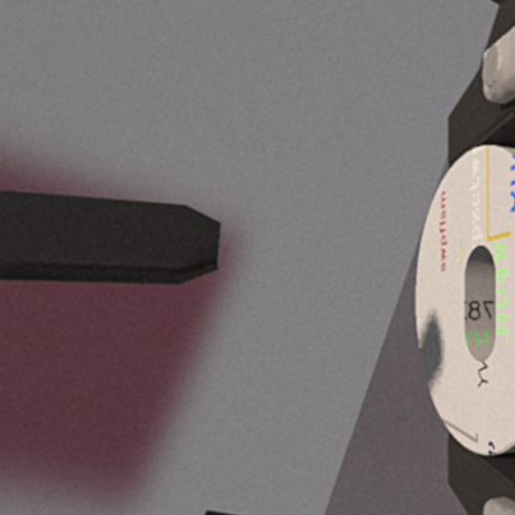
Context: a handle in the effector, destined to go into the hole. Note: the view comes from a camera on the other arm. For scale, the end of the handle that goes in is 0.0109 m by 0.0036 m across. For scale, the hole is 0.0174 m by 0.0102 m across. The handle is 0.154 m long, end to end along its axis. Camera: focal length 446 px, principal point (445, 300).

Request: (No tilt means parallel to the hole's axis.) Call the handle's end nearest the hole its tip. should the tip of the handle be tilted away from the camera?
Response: yes

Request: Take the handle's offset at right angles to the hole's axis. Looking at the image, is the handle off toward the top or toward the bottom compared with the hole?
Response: It's off toward the top of the image.

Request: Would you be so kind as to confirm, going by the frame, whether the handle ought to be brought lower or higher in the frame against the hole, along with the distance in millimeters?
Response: Lower, 7.1 mm

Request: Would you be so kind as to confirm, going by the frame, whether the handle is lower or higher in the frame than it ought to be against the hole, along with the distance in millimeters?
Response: Higher, 7.1 mm

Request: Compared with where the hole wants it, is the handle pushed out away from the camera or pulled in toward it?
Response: Pushed out

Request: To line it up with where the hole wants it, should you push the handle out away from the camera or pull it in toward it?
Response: Pull in
